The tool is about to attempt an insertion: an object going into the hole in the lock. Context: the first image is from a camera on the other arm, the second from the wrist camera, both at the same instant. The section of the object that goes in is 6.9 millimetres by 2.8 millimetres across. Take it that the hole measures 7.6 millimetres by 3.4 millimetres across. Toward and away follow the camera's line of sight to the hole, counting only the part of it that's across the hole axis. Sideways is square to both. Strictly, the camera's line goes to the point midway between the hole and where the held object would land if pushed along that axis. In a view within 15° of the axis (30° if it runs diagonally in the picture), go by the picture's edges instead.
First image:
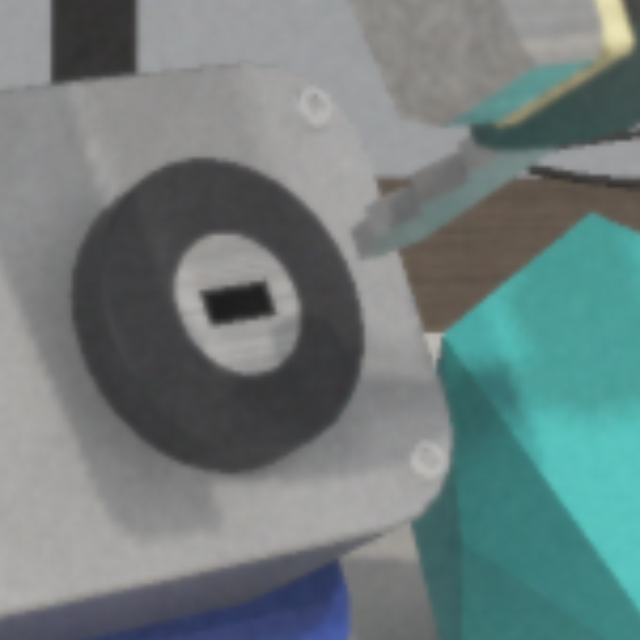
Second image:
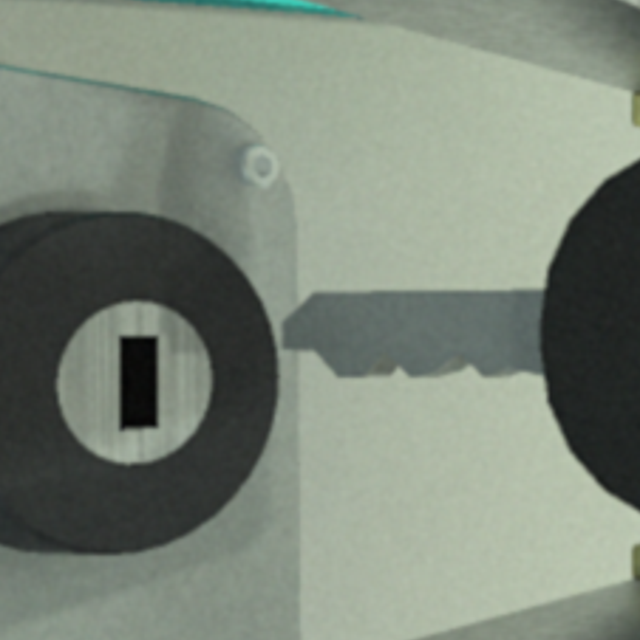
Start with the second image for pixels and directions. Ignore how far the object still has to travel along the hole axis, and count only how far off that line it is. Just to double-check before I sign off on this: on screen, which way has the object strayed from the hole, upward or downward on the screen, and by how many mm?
Upward, 3.7 mm
